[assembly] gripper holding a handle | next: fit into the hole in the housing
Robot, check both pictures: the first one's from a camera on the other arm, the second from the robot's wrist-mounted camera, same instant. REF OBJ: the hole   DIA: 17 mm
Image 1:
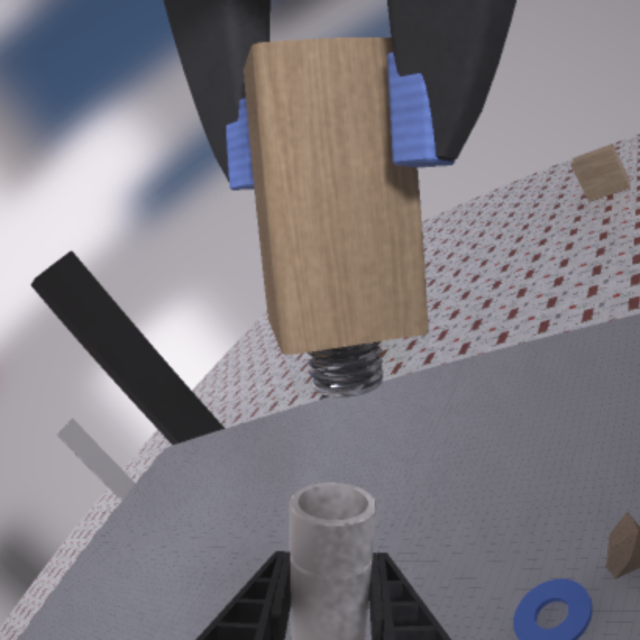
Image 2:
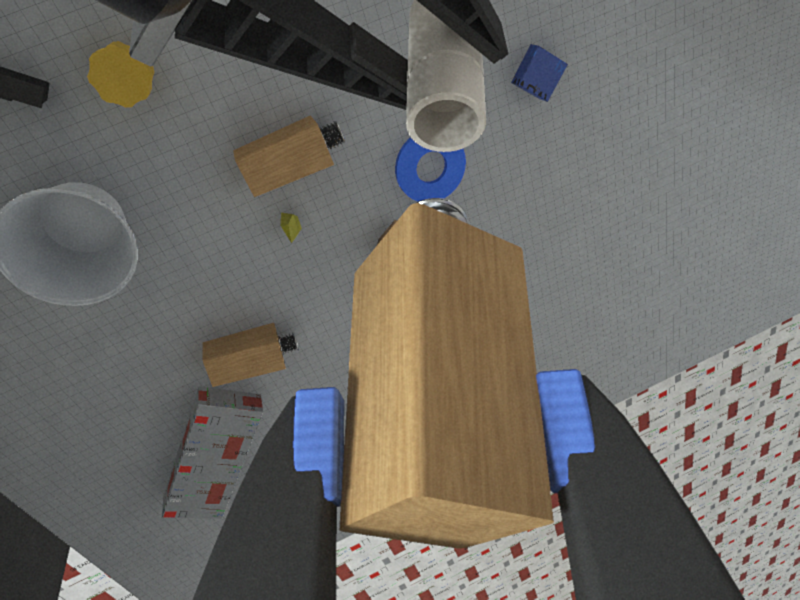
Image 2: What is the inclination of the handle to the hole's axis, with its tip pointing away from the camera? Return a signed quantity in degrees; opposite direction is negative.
9
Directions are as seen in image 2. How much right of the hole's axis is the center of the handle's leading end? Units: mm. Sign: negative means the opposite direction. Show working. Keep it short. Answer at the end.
Tip at (434, 220), hole at (446, 125)
Gap along the axis ≈ 30.3 mm
Pushed straight in, it lands at (434, 125)
Its miss has a component of 11.4 px left
Scale that way ≈ 3.82 px/mm
Offset = 11.4 / 3.82 = 3.0 mm
Final answer: -3.0
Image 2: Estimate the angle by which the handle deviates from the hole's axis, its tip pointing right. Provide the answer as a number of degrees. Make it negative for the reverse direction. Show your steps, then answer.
Tip at (434, 220)
50 mm back along its center line: (439, 419)
If it were straight, that would be at (435, 432)
The difference has a component of 4.9 px right
At about 5.31 px/mm, that's 4.9 / 5.31 = 0.9 mm
Its back end leans asin(0.9 / 50) = 1° that way, so its tip points left
Final answer: -1
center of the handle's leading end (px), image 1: (347, 383)
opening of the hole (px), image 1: (333, 501)
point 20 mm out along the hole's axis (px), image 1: (336, 424)
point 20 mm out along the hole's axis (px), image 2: (446, 185)
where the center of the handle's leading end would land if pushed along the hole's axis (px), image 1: (341, 506)
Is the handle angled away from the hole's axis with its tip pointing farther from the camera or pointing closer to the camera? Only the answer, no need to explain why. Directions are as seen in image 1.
farther
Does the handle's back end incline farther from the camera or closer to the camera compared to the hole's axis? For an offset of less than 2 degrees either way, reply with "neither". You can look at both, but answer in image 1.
closer
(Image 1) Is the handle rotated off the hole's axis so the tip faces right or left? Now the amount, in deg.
right, 7 degrees
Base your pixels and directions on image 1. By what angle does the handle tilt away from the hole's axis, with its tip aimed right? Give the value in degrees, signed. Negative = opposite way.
7
